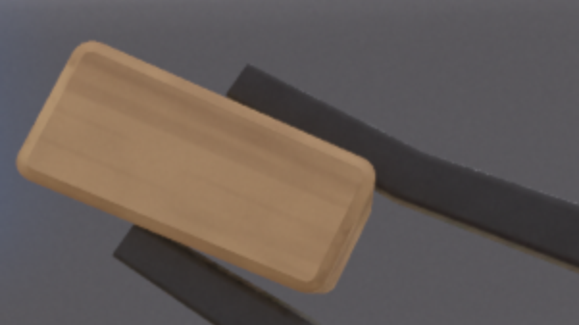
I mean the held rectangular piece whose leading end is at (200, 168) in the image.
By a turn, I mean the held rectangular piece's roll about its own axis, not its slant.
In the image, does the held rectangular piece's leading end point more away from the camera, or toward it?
toward

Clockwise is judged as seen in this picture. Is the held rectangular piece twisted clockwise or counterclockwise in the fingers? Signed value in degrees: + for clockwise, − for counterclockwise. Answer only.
-8
